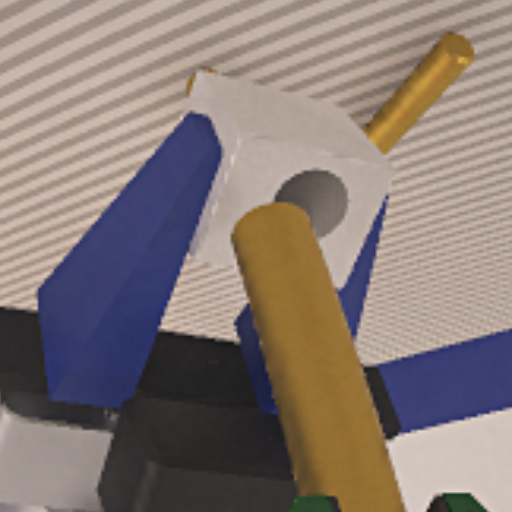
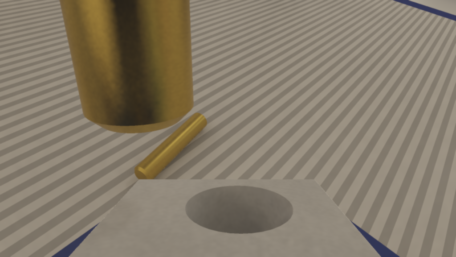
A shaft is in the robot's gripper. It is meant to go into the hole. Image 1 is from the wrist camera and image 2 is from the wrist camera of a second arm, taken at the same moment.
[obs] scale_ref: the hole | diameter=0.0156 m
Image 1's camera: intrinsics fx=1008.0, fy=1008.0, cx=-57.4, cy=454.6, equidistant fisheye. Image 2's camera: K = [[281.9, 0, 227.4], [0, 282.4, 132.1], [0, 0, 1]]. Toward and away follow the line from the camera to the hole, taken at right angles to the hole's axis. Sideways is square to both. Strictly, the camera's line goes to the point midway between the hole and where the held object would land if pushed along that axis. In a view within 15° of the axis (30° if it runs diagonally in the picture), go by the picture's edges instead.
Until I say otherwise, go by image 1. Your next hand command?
Swing the shaft's back end 9.7° to the right and 9.0° nearer to the camera, pivoting on its tip. Shift the shaft 8.4 mm to the right and 10.6 mm further from the camera. Then slide it straight in.
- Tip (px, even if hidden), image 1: (269, 226)
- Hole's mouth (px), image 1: (310, 206)
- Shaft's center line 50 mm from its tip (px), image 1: (343, 470)
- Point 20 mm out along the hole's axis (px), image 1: (349, 263)
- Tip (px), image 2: (142, 117)
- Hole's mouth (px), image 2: (238, 205)
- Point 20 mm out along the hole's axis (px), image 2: (239, 65)
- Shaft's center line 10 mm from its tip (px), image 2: (133, 42)
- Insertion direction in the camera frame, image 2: [0.00, 0.98, 0.18]
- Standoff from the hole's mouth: 13.0 mm
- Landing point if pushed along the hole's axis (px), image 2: (147, 204)
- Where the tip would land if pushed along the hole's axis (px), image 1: (247, 191)
